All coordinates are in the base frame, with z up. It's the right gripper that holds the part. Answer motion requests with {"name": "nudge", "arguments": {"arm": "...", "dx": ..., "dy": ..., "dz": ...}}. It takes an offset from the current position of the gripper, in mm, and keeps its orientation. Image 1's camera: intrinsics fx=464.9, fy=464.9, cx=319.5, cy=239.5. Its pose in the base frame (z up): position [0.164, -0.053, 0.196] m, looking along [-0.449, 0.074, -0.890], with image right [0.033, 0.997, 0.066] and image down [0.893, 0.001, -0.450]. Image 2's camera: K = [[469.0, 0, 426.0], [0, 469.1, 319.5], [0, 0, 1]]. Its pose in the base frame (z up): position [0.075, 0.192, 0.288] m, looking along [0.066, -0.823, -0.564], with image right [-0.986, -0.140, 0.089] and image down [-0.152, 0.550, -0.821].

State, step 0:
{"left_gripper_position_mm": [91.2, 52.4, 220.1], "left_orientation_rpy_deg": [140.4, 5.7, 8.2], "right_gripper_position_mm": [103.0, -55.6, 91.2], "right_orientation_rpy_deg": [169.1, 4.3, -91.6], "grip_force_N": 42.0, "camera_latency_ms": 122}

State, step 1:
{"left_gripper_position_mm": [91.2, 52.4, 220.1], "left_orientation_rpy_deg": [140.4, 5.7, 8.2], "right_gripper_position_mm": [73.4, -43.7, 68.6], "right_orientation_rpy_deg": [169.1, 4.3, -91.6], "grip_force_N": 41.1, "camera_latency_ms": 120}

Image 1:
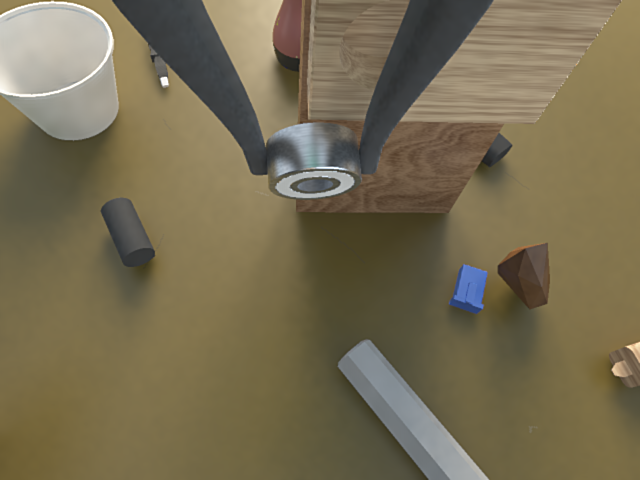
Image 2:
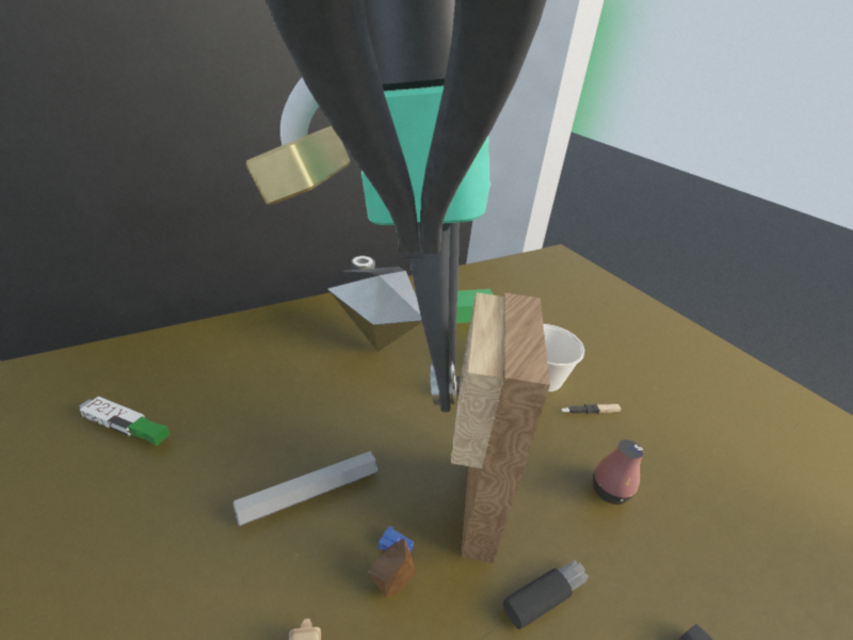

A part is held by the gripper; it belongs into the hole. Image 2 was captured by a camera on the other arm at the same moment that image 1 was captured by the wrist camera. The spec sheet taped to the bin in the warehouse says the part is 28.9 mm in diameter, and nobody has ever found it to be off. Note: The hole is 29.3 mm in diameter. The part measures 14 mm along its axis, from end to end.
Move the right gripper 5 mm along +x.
{"name": "nudge", "arguments": {"arm": "right", "dx": 5.0, "dy": 0.0, "dz": 0.0}}

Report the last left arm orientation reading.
[140.4, 5.7, 8.2]
